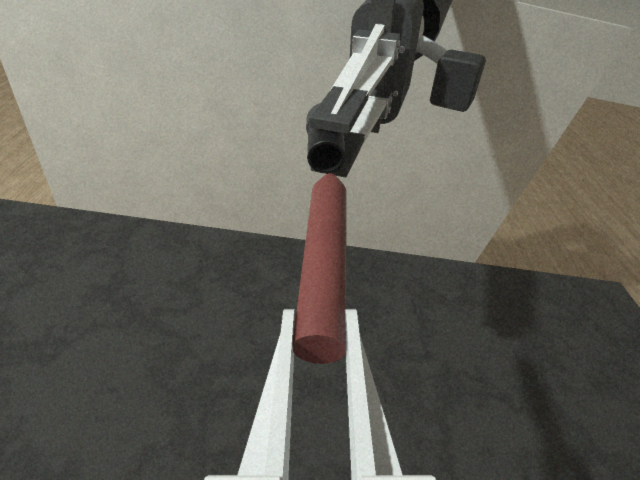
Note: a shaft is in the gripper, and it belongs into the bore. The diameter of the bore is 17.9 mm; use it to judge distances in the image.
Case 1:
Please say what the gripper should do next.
Tilt the shaft's back end 3.2° right and 2.8° to the far side, pivoting on its tip. Shift the shaft 1.7 mm left and 1.9 mm to the far side. Then slide it straight in.
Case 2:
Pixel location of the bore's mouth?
(326, 158)
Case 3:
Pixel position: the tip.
(330, 180)
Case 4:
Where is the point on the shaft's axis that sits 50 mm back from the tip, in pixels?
(325, 248)
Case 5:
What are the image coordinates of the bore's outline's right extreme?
(342, 157)
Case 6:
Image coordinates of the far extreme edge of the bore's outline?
(326, 171)
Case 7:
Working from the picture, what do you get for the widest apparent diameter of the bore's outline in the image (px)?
32 px
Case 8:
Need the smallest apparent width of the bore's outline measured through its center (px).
27 px
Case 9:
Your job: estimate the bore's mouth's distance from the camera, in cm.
21.3 cm
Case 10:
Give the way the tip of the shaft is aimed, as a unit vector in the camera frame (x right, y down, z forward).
[0.06, -0.68, 0.73]
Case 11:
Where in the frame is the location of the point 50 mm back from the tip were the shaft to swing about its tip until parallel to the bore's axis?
(332, 252)
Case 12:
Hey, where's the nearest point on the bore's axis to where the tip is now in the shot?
(326, 183)
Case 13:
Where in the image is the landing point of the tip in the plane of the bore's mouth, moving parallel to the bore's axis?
(329, 155)
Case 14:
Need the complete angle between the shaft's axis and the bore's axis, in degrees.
4.2°
